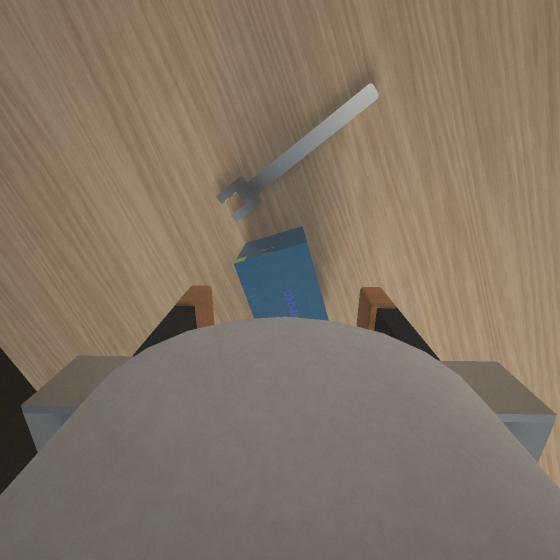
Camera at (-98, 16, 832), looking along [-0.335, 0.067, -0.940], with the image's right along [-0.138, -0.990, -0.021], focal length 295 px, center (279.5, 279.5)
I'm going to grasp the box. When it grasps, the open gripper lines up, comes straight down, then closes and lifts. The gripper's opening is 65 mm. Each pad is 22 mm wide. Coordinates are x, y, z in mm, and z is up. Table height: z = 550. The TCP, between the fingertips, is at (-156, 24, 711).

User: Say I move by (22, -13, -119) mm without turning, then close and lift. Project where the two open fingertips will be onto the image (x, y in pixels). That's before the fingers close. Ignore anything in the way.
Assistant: (258, 220) and (338, 220)

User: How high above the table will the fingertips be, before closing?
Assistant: 42 mm

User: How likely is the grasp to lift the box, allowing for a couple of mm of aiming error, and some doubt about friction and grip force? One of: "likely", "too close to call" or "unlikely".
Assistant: unlikely

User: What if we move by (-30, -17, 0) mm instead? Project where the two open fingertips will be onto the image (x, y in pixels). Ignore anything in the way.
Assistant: (260, 362) and (395, 364)

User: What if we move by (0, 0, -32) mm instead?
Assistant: (227, 285) and (344, 287)
